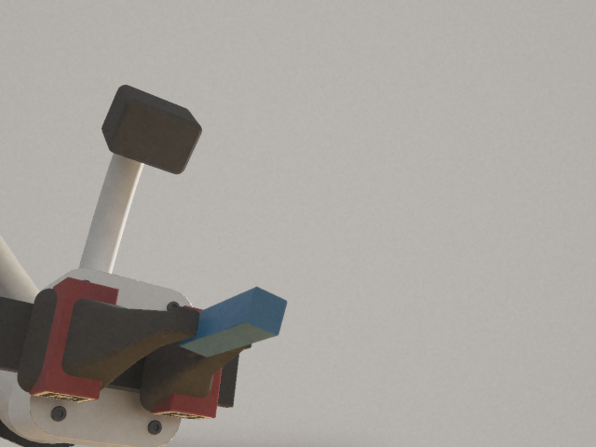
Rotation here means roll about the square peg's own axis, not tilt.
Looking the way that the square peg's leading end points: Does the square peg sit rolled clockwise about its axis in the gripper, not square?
No
